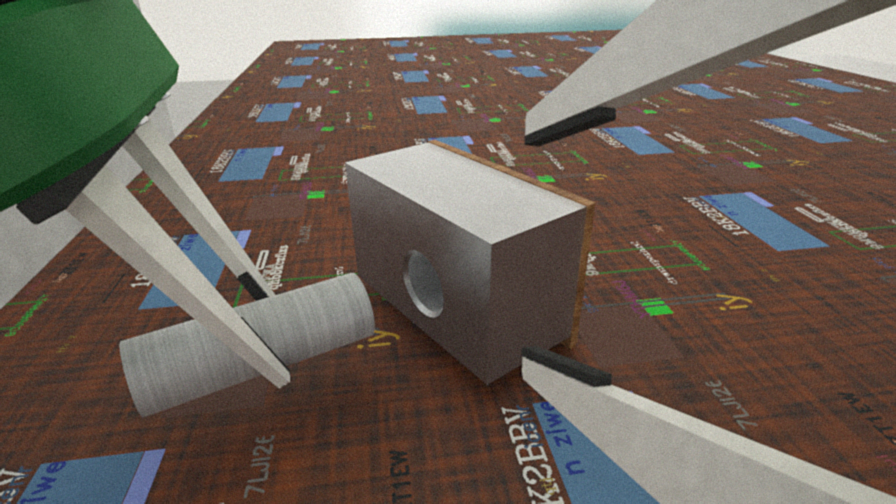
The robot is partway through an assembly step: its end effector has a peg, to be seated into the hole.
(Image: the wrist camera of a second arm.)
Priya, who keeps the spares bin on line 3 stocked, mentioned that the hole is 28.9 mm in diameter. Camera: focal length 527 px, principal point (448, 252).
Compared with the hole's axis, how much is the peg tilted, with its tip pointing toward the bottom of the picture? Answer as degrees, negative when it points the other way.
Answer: 4

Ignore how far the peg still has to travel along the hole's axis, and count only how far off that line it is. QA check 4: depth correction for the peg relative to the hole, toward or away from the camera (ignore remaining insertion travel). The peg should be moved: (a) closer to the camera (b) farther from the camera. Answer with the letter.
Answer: a

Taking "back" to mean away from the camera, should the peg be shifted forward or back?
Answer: forward

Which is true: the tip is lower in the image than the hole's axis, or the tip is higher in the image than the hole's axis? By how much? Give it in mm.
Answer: 1.9 mm higher

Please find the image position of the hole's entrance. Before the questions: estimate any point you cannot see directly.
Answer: (422, 284)

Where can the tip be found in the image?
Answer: (361, 304)

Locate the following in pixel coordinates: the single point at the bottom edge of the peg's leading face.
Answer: (371, 335)

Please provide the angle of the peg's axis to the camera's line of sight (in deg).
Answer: 75

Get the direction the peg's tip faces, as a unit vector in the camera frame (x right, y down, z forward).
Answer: [0.86, -0.26, 0.44]

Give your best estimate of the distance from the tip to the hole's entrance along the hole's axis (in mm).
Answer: 30.4

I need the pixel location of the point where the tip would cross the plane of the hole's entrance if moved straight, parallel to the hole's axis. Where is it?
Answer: (418, 281)
